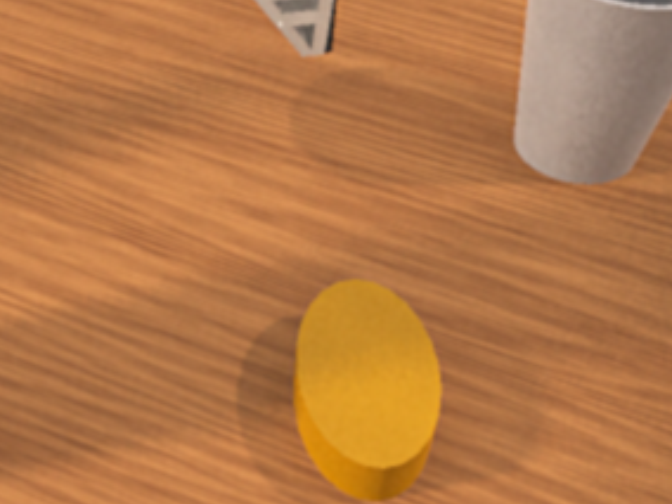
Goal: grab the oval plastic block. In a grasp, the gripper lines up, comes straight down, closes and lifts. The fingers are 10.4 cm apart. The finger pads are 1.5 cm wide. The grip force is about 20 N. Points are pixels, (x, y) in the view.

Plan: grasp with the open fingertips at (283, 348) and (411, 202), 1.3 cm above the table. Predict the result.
A finger hits the oval plastic block on the way in.
